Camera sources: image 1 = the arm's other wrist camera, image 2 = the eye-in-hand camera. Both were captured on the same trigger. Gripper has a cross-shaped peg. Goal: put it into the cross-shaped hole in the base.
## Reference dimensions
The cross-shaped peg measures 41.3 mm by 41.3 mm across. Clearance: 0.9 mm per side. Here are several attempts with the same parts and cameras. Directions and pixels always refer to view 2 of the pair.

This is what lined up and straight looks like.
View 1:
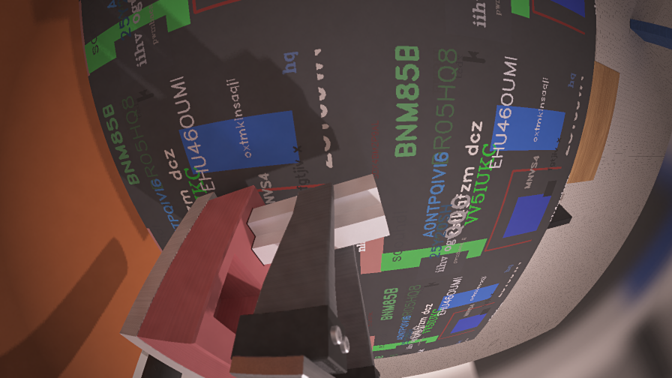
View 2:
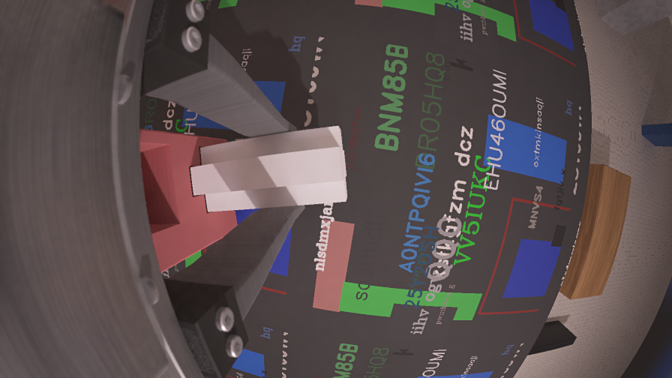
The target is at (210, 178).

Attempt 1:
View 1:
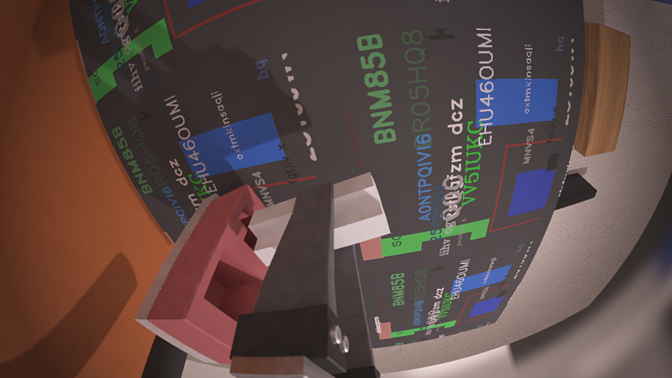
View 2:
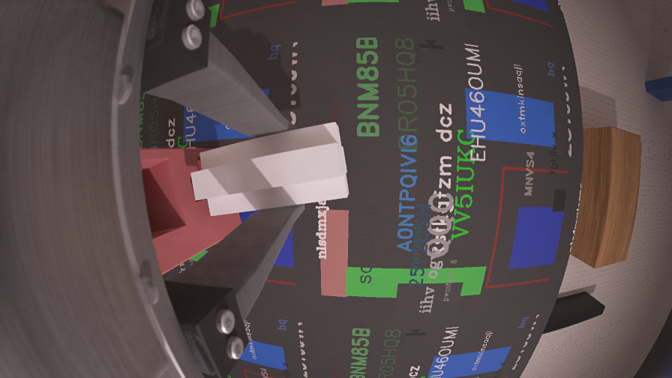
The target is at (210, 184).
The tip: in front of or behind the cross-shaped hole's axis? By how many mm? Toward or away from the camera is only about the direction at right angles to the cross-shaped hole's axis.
15.6 mm in front
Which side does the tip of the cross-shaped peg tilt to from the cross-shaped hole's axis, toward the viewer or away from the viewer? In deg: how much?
1.9° toward
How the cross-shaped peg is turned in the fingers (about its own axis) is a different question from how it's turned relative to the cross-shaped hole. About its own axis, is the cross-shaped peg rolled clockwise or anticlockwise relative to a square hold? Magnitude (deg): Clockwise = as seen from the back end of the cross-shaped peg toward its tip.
0.5° anticlockwise
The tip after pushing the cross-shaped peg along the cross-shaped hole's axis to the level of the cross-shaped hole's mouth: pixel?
(197, 187)

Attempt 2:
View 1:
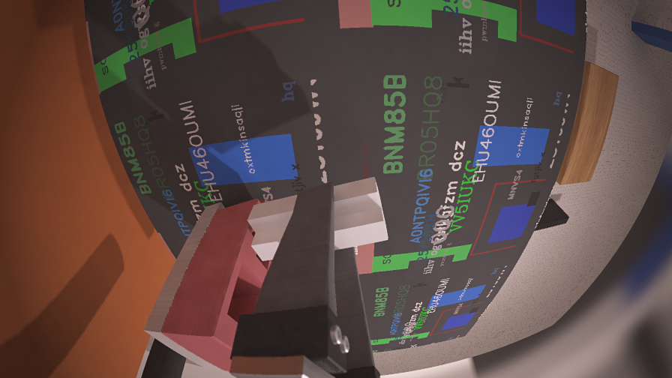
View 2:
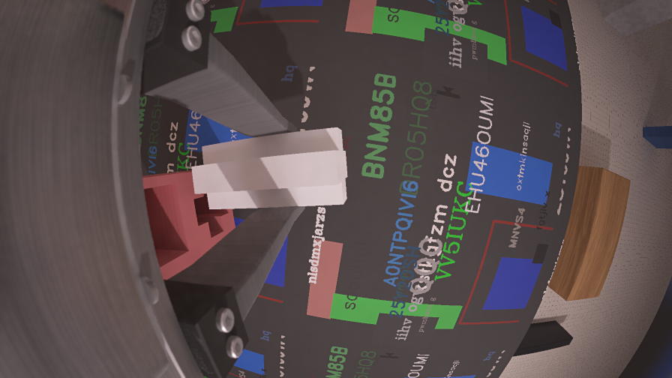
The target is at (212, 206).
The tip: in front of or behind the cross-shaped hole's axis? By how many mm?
14.2 mm in front
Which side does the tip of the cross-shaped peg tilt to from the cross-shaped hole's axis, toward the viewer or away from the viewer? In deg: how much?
2.9° away
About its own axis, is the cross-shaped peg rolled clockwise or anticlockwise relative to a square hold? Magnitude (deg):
2.0° anticlockwise
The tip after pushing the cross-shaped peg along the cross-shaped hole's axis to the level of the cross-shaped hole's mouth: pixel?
(198, 178)

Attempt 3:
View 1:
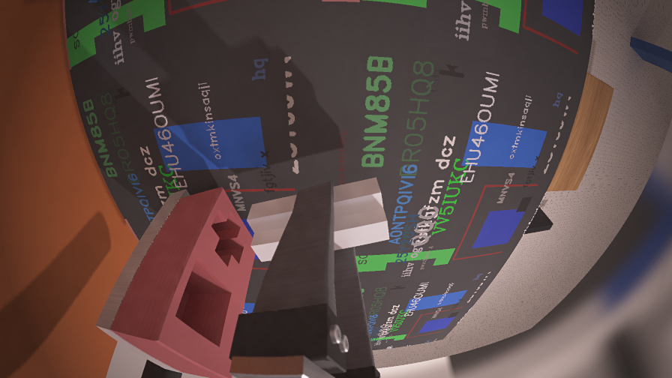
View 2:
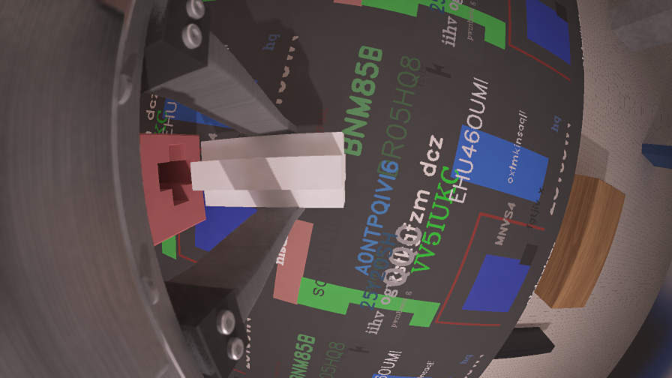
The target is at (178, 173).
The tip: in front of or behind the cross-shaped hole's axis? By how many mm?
0.4 mm in front
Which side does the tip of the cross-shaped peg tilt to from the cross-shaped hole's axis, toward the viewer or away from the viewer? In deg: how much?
0.0°
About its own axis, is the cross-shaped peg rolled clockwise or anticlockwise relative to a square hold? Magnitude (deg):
3.2° anticlockwise
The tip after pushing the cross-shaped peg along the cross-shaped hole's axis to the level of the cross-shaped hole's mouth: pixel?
(178, 174)

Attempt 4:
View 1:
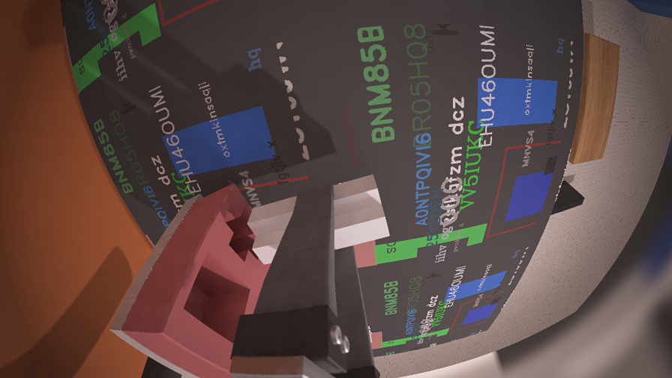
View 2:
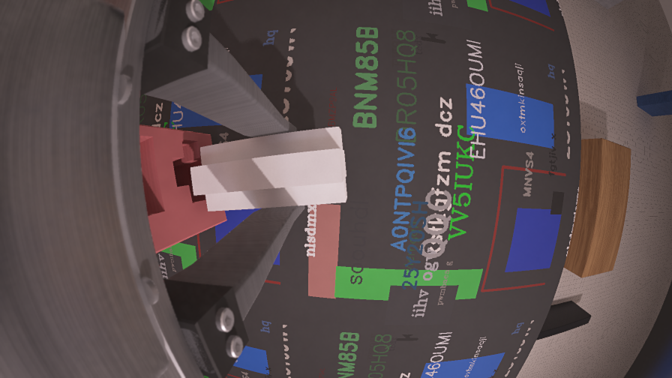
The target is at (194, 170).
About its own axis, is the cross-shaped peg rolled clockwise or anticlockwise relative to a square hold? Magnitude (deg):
1.3° anticlockwise
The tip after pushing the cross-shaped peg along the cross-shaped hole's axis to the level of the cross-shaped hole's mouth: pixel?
(196, 181)
